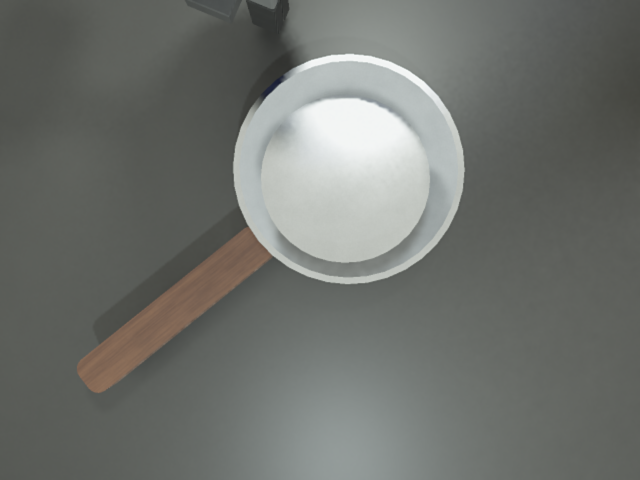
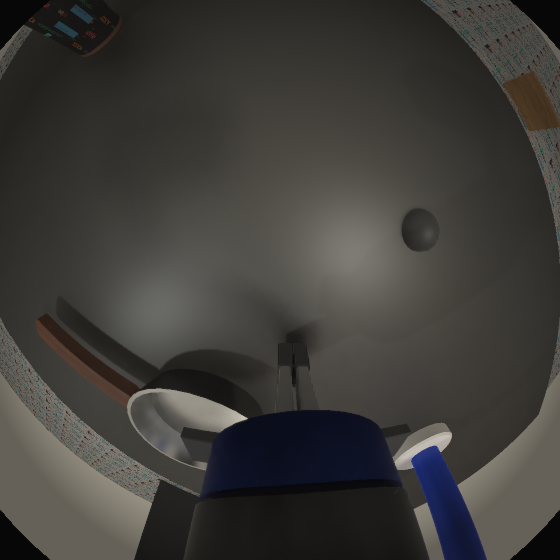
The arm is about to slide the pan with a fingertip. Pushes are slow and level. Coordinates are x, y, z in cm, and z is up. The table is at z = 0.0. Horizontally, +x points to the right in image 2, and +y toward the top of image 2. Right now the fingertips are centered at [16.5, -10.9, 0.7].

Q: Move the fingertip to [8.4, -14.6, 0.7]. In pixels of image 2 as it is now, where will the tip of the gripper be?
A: [190, 385]

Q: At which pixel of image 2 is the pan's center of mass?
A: [189, 417]

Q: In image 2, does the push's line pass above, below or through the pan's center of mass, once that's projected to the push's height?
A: Above it

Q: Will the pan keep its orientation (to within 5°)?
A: No

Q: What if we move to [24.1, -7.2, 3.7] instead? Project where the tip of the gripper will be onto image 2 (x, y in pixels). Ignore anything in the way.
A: [427, 322]

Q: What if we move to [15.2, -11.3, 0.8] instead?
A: [272, 358]

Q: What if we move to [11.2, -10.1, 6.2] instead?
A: [187, 400]

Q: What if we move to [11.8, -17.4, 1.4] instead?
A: [233, 417]
